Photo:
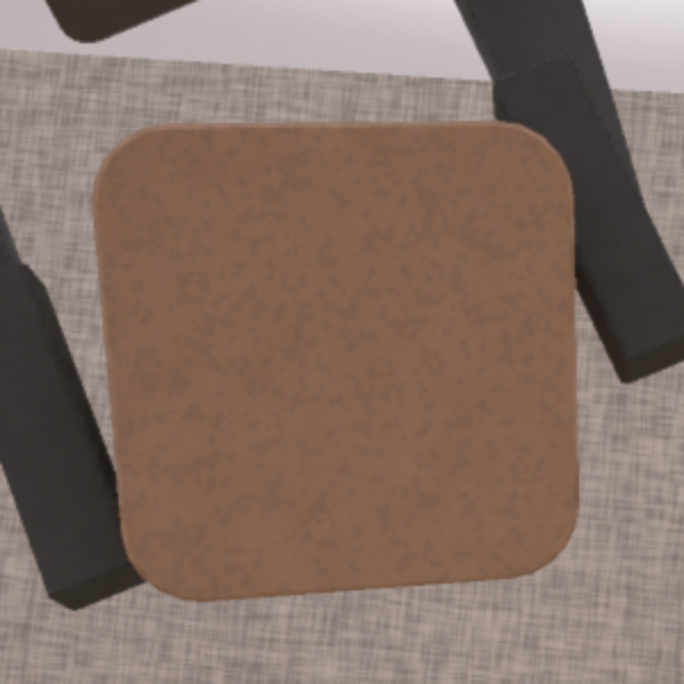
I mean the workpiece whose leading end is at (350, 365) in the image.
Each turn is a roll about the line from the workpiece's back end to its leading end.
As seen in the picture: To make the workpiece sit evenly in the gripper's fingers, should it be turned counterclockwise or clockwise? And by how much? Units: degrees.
counterclockwise, 19°

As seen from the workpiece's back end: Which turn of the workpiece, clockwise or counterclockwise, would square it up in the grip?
clockwise

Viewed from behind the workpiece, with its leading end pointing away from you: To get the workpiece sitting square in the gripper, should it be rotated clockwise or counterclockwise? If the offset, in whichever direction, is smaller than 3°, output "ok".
clockwise

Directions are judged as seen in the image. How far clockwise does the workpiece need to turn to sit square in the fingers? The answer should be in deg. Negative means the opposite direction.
-19
